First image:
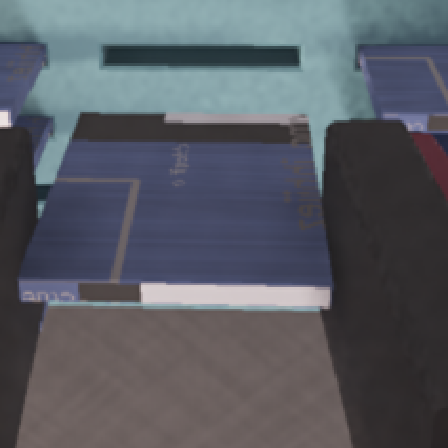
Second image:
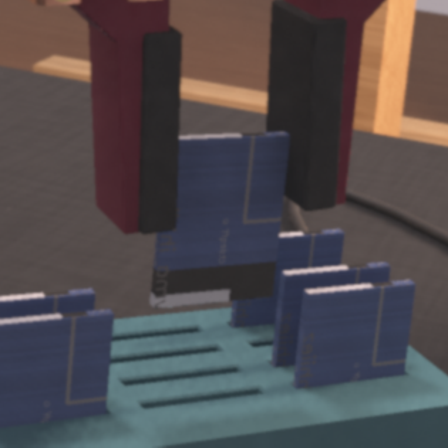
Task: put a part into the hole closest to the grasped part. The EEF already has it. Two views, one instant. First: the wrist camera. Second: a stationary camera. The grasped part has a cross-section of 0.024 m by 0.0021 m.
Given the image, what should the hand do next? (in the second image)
It's lined up and straight, so slide it straight in.
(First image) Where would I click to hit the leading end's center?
(193, 121)
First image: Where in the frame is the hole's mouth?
(200, 57)
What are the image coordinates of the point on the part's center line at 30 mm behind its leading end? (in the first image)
(175, 279)
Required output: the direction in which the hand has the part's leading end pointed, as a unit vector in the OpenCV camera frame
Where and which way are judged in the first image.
[0.06, -0.47, 0.88]
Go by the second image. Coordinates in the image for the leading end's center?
(212, 300)
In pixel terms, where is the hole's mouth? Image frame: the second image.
(202, 396)
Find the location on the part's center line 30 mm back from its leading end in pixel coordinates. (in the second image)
(227, 146)
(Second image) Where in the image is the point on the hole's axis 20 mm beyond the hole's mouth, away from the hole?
(212, 297)
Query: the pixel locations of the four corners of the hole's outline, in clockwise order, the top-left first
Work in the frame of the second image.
(139, 401), (258, 386), (264, 392), (144, 408)
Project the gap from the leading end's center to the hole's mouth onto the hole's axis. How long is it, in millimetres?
19 mm
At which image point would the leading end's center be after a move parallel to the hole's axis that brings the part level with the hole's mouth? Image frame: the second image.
(202, 396)
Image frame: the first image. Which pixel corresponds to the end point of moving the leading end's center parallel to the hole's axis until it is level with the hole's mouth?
(200, 58)
